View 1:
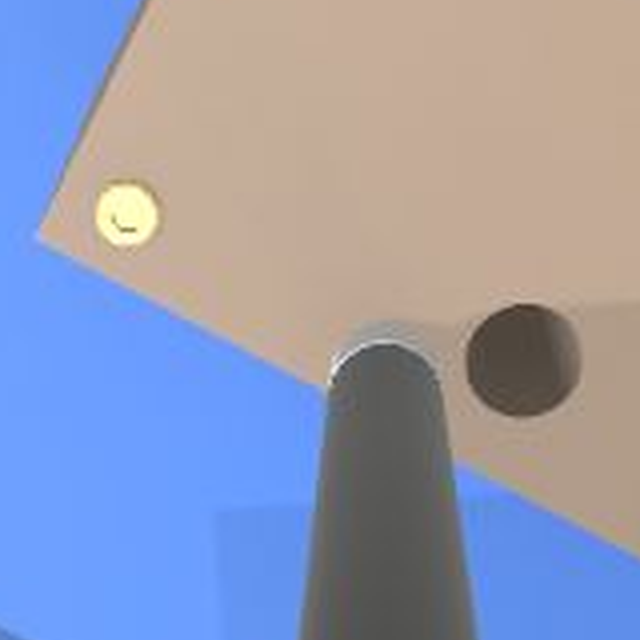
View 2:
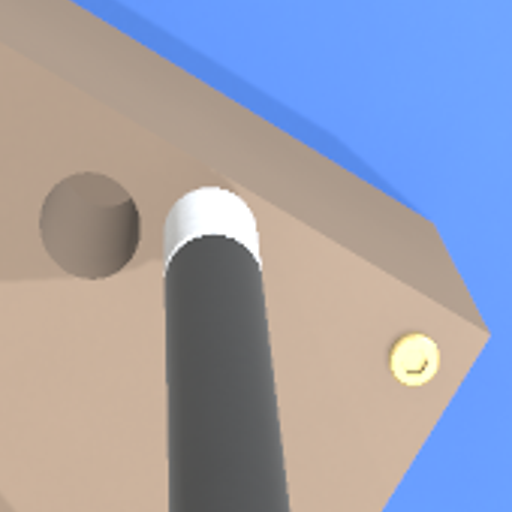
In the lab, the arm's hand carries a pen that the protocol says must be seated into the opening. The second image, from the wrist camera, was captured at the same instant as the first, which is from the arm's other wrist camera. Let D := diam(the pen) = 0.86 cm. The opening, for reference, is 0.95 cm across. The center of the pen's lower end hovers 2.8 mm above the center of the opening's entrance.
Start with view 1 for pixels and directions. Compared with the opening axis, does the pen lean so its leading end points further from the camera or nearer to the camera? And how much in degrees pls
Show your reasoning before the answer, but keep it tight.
If it were straight, the pen would be seen about 19° from end-on
It's seen about 10° from end-on
Its back end leans 19 - 10 = 9° nearer to the camera, so its leading end points further from the camera
Final answer: 9 degrees further
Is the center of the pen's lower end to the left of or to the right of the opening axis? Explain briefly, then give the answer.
Leading end at (385, 374), opening at (523, 361)
Gap along the axis ≈ 2.8 mm
Pushed straight in, it lands at (384, 363)
Its miss has a component of 138.4 px to the left
Scale that way ≈ 12.5 px/mm
Offset = 138.4 / 12.5 = 11.1 mm
Final answer: Left
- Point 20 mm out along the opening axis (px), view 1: (544, 449)
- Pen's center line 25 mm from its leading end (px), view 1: (385, 436)
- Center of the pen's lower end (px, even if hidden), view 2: (209, 231)
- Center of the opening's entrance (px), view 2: (90, 226)
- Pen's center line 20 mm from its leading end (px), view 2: (216, 324)
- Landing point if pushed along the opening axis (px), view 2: (209, 225)
